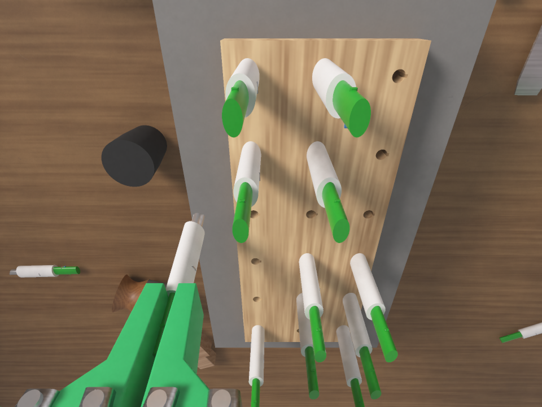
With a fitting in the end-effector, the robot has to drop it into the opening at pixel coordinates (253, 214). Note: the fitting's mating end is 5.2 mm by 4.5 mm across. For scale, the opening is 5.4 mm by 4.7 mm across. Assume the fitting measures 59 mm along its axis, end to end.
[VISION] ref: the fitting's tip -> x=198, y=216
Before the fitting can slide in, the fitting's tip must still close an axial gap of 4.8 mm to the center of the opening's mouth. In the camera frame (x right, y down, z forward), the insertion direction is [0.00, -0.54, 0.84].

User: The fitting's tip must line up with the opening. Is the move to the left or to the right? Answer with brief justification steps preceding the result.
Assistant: Tip at x=198, y=216, opening at x=253, y=214
Gap along the axis ≈ 4.8 mm
Pushed straight in, it lands at x=200, y=210
Its miss has a component of 53.0 px to the left
Scale that way ≈ 2.16 px/mm
Offset = 53.0 / 2.16 = 24.5 mm
=> Right
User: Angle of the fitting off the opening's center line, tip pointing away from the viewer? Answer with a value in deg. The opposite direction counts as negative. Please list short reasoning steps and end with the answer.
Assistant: If it were straight, the fitting would be seen about 38° from end-on
It's seen about 51° from end-on
Its tail end leans 51 - 38 = 13° away from the viewer, so its tip points toward the viewer
=> -13
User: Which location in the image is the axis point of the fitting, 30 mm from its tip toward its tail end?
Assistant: x=182, y=275
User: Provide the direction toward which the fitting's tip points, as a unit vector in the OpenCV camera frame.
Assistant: [0.02, -0.73, 0.69]
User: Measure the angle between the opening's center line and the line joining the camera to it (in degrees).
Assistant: 35 degrees
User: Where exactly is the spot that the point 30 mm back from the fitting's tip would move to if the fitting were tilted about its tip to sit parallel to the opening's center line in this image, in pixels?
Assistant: x=181, y=263
